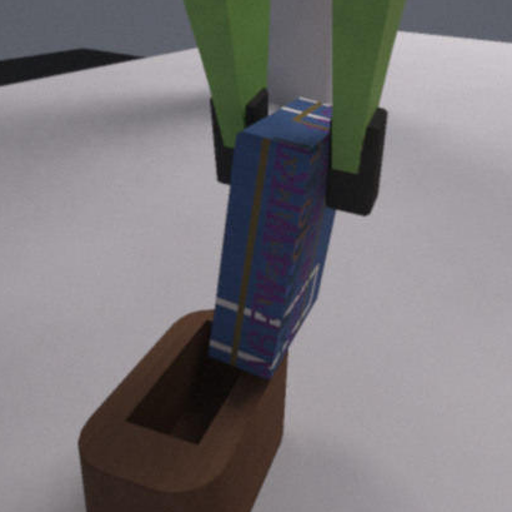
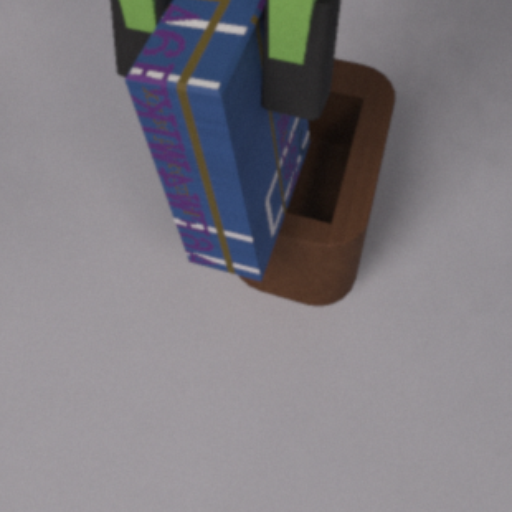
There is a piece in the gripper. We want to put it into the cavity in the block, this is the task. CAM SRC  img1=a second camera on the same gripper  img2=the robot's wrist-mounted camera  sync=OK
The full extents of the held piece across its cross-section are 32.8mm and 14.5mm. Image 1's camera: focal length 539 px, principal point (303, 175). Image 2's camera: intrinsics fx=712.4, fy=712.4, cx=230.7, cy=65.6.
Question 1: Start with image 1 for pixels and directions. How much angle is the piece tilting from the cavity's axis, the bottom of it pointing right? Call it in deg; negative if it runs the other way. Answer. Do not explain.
-6
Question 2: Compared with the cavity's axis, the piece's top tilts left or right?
Right
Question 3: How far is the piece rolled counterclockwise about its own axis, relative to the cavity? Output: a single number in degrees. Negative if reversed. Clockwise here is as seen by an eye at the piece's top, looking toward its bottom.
-2
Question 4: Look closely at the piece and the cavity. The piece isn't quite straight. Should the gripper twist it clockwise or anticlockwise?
anticlockwise
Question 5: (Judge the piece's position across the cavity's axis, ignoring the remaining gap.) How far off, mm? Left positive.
-15 mm
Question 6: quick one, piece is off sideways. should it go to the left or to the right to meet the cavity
to the left
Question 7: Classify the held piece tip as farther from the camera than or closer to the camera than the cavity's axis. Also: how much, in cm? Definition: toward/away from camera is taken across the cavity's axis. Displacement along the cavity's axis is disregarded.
Farther, 1.3 cm
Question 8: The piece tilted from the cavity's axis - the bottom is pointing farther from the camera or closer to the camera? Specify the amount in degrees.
Farther, 2°
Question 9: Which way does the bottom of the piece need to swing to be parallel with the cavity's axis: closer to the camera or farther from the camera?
Closer
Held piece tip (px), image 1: (268, 326)
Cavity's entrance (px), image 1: (203, 373)
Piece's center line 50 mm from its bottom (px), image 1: (302, 131)
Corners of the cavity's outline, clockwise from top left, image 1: (206, 319), (265, 334), (198, 445), (124, 421)
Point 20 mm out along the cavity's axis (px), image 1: (202, 294)
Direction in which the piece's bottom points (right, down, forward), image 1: [-0.17, 0.91, 0.39]
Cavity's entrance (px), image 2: (313, 148)
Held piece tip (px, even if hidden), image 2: (253, 201)
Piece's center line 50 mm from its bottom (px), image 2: (215, 17)
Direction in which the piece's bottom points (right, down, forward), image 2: [0.13, 0.69, 0.71]
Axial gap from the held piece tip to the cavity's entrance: 0.2 cm
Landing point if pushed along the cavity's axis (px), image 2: (253, 206)
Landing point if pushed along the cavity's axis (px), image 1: (267, 333)
